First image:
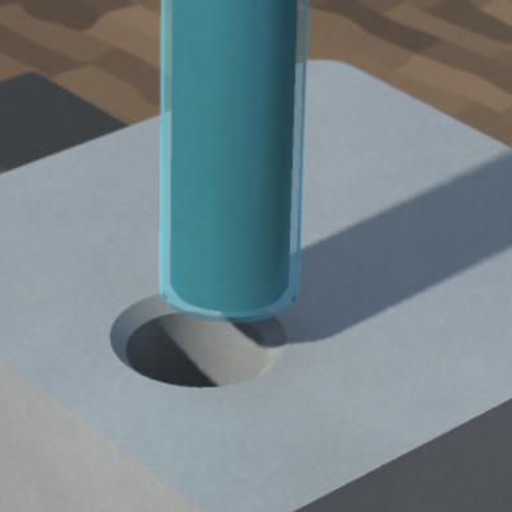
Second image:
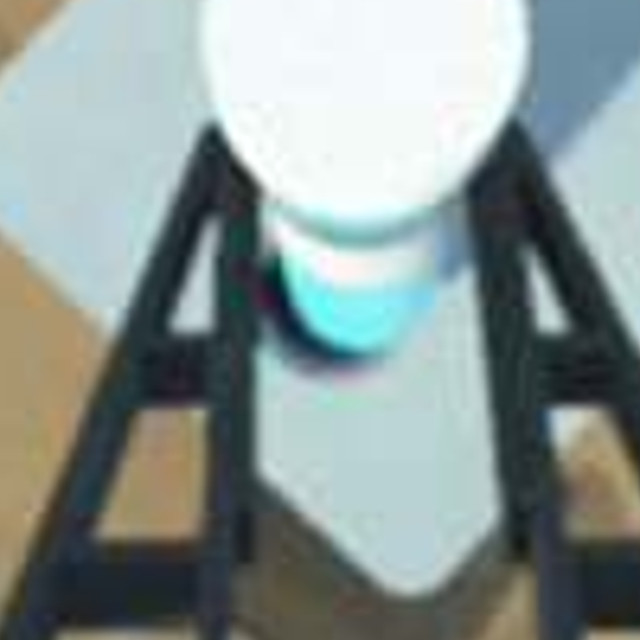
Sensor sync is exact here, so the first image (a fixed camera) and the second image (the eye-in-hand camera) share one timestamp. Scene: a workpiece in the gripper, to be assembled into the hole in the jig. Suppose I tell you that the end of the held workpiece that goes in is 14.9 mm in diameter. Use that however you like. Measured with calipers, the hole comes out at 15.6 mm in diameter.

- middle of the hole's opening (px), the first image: (198, 337)
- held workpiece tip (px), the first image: (229, 297)
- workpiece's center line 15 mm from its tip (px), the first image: (231, 165)
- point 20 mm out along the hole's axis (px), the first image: (203, 174)
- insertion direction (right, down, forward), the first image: [-0.02, 0.84, 0.54]
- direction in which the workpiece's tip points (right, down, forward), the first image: [-0.01, 0.92, 0.40]
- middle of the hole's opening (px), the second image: (333, 291)
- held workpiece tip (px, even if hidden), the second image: (363, 276)
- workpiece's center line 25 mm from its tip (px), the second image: (363, 245)
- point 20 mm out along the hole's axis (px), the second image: (338, 301)
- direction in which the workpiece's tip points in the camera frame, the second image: [0.03, 0.24, 0.97]
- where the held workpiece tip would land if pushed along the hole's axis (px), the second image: (361, 275)
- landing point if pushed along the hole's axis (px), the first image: (227, 330)
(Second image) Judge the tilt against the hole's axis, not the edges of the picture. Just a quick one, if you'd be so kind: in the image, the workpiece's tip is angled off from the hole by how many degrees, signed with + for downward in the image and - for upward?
+9°
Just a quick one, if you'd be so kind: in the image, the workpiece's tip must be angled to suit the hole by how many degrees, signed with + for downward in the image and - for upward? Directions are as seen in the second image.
-9°
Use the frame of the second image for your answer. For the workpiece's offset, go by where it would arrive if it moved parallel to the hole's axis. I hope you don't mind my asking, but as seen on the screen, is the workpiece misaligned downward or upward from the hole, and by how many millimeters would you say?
Upward, 1.8 mm
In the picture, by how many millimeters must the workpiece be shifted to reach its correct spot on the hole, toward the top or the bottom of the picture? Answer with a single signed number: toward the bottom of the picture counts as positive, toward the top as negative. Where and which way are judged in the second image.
+1.8 mm
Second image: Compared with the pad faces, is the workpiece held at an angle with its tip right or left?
right
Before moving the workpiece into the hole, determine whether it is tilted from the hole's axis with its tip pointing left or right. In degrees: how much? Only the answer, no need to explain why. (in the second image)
2 deg right
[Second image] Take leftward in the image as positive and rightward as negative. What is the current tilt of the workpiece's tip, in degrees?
-2°
